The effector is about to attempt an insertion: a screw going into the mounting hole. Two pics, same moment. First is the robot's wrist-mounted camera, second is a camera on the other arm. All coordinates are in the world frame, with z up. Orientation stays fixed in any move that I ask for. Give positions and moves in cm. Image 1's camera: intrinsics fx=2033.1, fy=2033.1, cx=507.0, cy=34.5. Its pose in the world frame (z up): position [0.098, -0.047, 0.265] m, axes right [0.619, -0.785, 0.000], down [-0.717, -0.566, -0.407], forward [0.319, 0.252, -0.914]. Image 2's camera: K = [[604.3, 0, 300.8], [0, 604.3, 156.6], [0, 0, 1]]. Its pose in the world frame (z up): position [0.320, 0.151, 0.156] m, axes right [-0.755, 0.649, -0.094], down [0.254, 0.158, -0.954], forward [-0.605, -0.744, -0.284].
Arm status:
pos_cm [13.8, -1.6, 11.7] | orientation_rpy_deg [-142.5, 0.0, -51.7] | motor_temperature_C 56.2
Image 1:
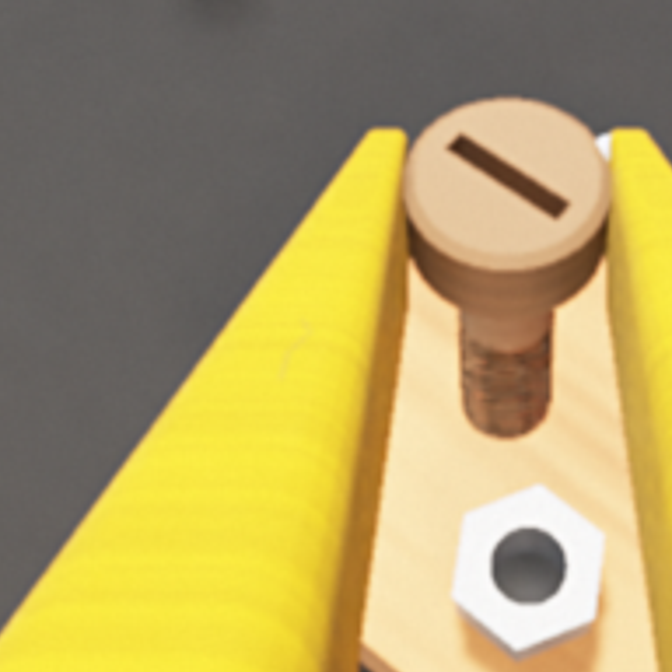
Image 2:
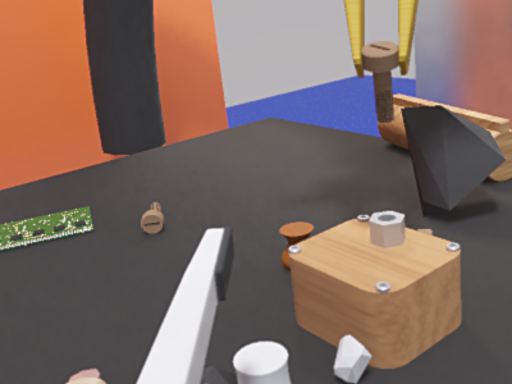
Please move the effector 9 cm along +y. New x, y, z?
[13.8, 7.4, 11.7]
